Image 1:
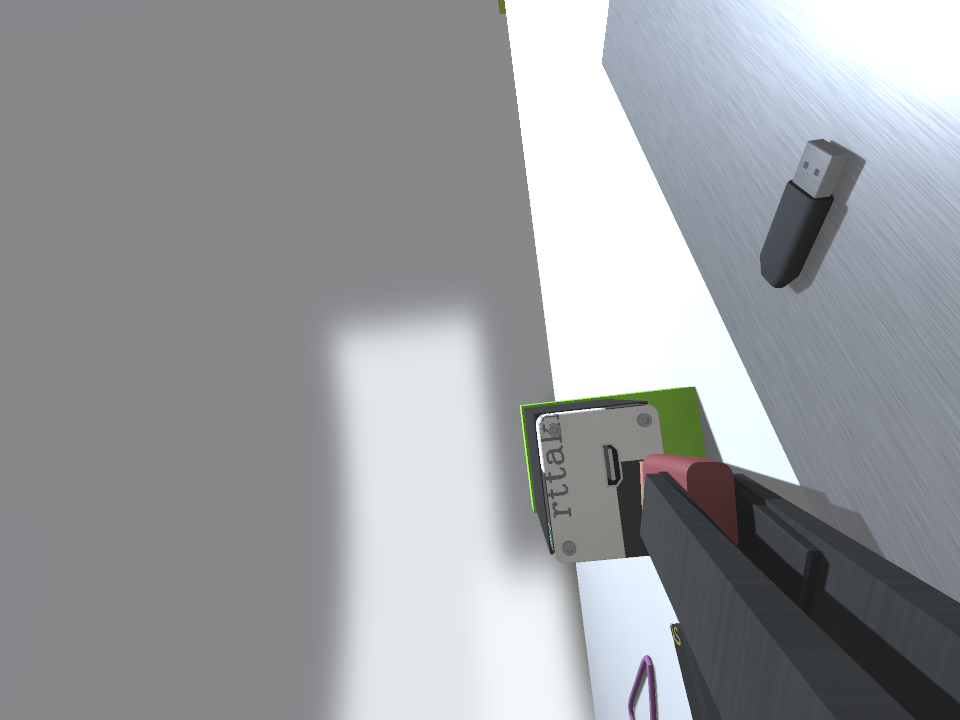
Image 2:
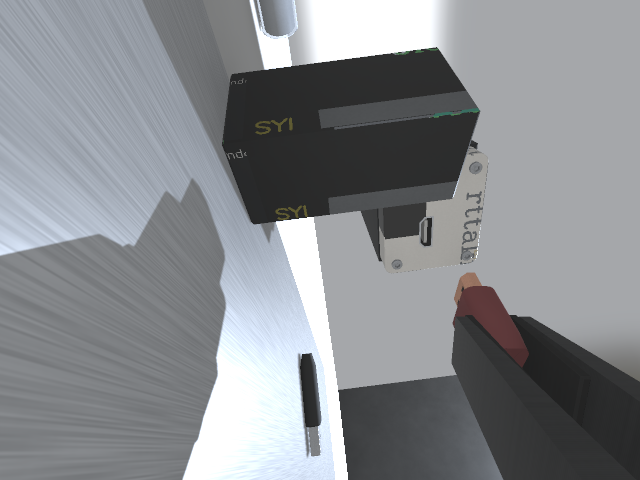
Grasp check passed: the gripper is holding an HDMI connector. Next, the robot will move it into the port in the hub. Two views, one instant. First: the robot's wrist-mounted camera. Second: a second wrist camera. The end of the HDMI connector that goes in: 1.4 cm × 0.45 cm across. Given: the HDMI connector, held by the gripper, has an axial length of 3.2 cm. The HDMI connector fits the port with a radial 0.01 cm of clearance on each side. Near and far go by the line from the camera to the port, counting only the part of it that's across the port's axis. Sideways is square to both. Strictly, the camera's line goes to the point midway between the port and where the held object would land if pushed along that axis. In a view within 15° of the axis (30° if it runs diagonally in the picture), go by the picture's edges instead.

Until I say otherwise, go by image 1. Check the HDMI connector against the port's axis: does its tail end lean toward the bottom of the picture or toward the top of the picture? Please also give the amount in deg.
4.8° up
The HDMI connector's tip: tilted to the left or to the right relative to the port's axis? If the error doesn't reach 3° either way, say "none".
Left
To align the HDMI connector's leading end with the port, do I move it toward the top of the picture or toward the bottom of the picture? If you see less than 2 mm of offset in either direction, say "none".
none
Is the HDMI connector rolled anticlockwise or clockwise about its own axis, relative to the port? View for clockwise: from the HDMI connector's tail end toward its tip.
Clockwise
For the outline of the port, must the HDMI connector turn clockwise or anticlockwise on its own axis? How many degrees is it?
6.7° anticlockwise
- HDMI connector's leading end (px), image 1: [648, 487]
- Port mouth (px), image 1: [612, 464]
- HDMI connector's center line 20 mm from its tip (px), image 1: [683, 498]
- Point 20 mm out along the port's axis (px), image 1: [628, 474]
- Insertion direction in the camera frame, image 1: [0.06, 0.06, 1.00]
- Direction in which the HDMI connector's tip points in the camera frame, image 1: [-0.01, 0.14, 0.99]
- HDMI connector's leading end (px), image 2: [463, 287]
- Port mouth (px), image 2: [426, 232]
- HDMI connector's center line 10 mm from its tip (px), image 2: [473, 309]
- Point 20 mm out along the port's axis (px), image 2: [442, 256]
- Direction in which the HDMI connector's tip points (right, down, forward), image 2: [0.01, -0.55, 0.83]
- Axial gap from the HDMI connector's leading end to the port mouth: 3.96 cm
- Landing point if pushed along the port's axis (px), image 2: [426, 232]
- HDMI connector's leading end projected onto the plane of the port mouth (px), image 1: [612, 464]
